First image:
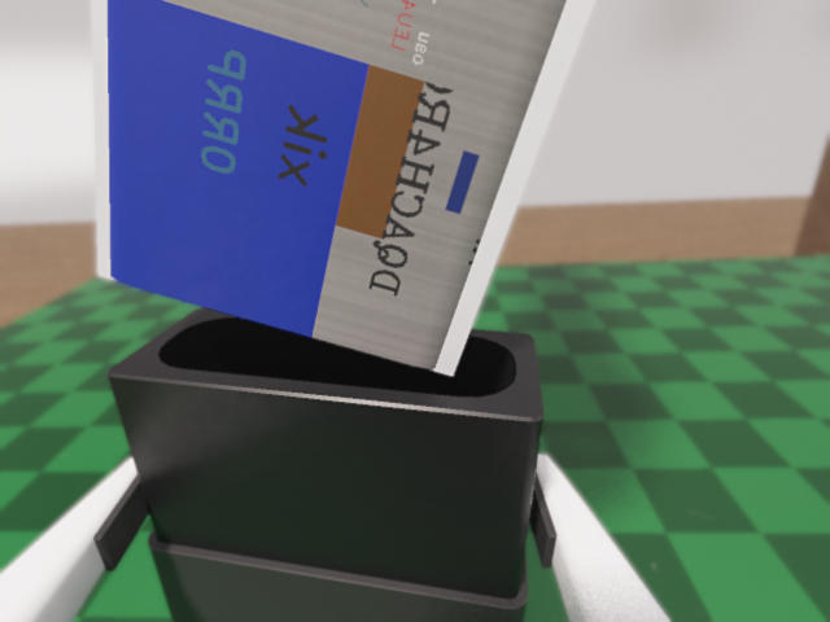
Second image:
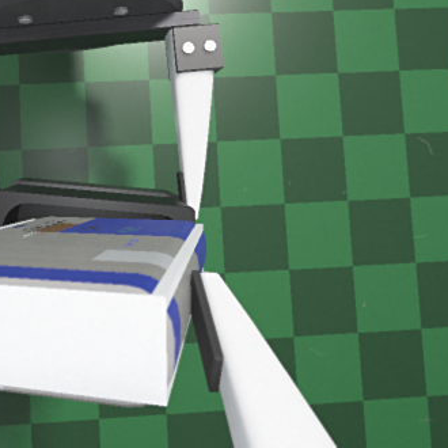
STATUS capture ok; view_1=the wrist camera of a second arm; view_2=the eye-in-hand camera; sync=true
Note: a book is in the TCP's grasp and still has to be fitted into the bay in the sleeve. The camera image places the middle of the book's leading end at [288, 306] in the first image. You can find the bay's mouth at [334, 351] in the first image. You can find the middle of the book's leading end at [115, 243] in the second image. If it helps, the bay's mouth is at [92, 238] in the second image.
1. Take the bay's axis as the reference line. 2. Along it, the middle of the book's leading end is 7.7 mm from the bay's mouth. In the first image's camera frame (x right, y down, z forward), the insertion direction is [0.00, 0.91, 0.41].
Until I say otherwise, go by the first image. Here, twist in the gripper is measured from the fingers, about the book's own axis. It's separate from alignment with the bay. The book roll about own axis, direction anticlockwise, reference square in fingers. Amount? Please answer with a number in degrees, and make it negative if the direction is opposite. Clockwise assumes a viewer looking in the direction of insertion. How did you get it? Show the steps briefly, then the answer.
Across its tip, its midline runs from [121, 258] to [451, 353]
Square in the fingers, that would run from [120, 259] to [451, 352]
So it's rolled about 0°
So: 0
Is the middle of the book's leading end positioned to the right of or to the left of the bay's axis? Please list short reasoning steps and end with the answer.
Tip at [288, 306], bay at [334, 351]
Gap along the axis ≈ 7.7 mm
Pushed straight in, it lands at [293, 348]
Its miss has a component of 41.1 px to the left
Scale that way ≈ 6.11 px/mm
Offset = 41.1 / 6.11 = 6.7 mm
So: Left
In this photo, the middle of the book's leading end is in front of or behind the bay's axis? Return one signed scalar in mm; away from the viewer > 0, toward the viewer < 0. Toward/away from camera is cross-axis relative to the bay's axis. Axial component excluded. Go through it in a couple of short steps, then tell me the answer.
Tip at [288, 306], bay at [334, 351]
Gap along the axis ≈ 7.7 mm
Pushed straight in, it lands at [293, 348]
Its miss has a component of 7.1 px away from the viewer
Scale that way ≈ 2.85 px/mm
Offset = 7.1 / 2.85 = 2.5 mm
So: +2.5
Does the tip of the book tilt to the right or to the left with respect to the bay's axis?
Left
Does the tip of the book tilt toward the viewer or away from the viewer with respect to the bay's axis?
Away
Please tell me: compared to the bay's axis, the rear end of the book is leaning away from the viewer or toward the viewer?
Toward
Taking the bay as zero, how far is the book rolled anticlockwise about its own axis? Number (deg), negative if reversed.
+5
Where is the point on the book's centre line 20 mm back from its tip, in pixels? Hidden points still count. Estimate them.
[310, 186]
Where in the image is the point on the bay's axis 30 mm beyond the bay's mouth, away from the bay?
[321, 164]
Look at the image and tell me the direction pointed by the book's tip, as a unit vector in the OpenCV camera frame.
[-0.27, 0.86, 0.44]
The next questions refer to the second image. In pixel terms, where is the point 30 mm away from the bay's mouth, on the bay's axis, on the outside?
[92, 256]
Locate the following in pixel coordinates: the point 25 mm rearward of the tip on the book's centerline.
[94, 257]
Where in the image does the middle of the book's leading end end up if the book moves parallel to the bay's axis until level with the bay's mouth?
[114, 239]
